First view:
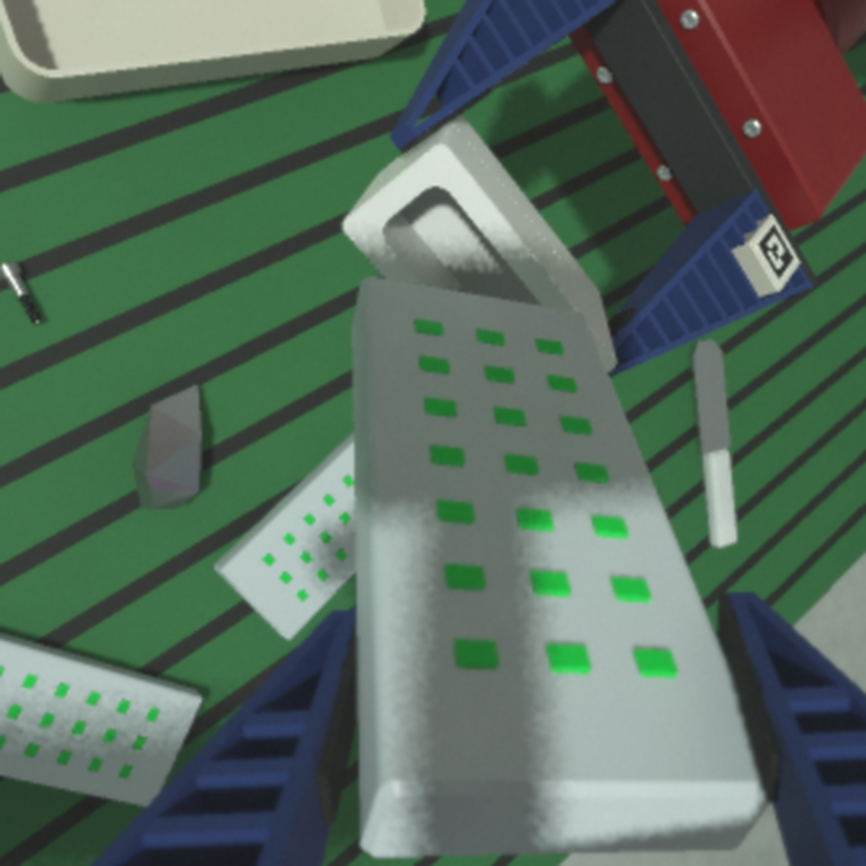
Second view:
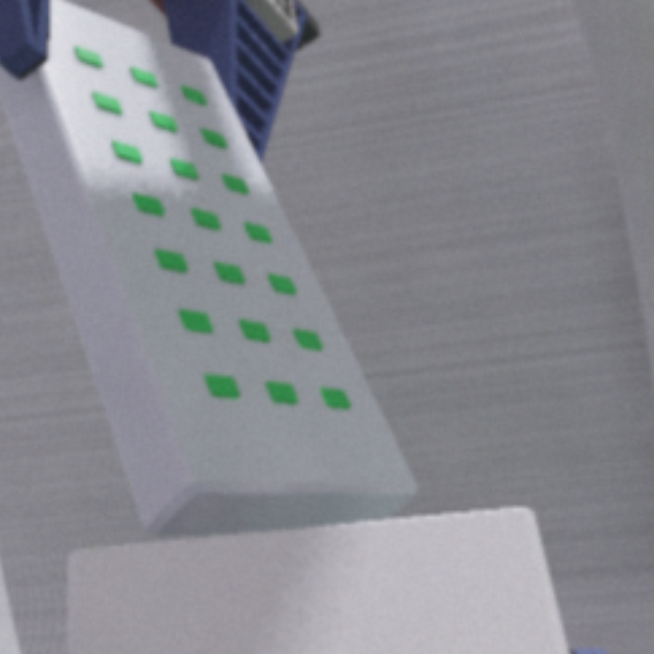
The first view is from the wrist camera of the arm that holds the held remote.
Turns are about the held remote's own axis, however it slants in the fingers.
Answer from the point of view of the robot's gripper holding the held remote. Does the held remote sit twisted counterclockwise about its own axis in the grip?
no
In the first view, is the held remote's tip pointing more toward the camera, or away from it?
away
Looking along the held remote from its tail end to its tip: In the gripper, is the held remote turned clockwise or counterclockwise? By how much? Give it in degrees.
18.7° clockwise
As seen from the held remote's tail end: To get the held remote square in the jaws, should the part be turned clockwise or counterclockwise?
counterclockwise
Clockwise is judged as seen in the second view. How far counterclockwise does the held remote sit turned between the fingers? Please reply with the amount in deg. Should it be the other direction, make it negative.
18.7
